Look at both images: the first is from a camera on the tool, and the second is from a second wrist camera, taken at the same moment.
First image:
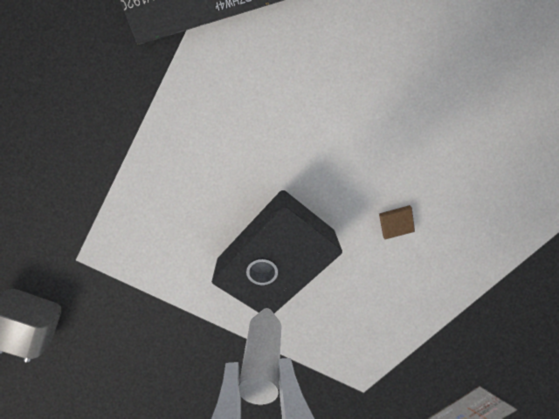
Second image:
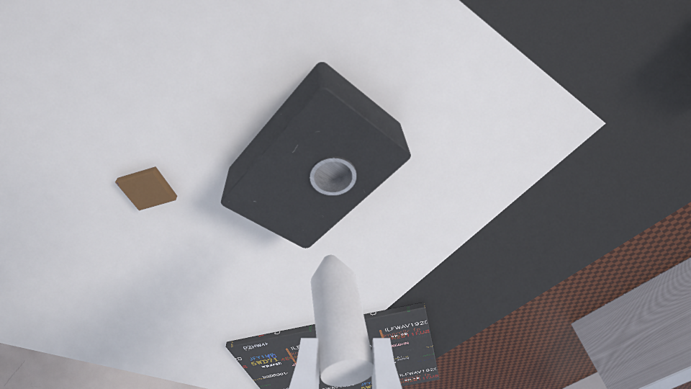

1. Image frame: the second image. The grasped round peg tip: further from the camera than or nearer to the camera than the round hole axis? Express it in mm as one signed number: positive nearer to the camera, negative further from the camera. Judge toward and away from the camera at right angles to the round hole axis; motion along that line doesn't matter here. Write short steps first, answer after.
The second image: tip at (329, 259), round hole at (333, 177)
The first image: tip at (267, 312), round hole at (262, 272)
Let g be the gap along the axis, d the offset away from the second image's camera, and s the offset to the right in the second image
s ≈ -3.1 mm
In the second image it looks 27.1 mm out along the axis: 0.61 g + 0.8 d + 0.01 s = 27.1
In the first image it looks 18.1 mm out along the axis: 0.61 g - 0.79 d + 0.06 s = 18.1
Solving: g = 37.2 mm, d = 5.6 mm
So: -5.6

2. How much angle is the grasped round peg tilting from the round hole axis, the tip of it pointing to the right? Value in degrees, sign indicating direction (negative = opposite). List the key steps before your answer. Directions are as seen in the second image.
Tip at (329, 259)
30 mm back along its center line: (342, 341)
If it were straight, that would be at (334, 341)
The difference has a component of 8.6 px to the right
At about 3.6 px/mm, that's 8.6 / 3.6 = 2.4 mm
Its back end leans asin(2.4 / 30) = 5° that way, so its tip points to the left
So: -5

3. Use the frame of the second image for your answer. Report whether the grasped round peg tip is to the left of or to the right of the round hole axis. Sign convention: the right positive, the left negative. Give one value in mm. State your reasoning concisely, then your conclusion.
Tip at (329, 259), round hole at (333, 177)
Gap along the axis ≈ 37.5 mm
Pushed straight in, it lands at (326, 189)
Its miss has a component of 7.9 px to the left
Scale that way ≈ 2.51 px/mm
Offset = 7.9 / 2.51 = 3.1 mm
So: -3.1

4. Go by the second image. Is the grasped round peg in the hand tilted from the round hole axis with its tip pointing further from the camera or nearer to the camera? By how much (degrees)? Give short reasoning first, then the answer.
If it were straight, the grasped round peg would be seen about 48° from end-on
It's seen about 49° from end-on
Its back end leans 49 - 48 = 1° further from the camera, so its tip points nearer to the camera
So: 1 degree nearer
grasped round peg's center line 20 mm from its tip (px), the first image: (263, 347)
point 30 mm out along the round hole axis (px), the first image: (261, 309)
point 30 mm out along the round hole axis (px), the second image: (337, 231)
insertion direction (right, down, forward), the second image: [-0.07, -0.64, 0.77]
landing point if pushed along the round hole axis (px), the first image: (267, 264)
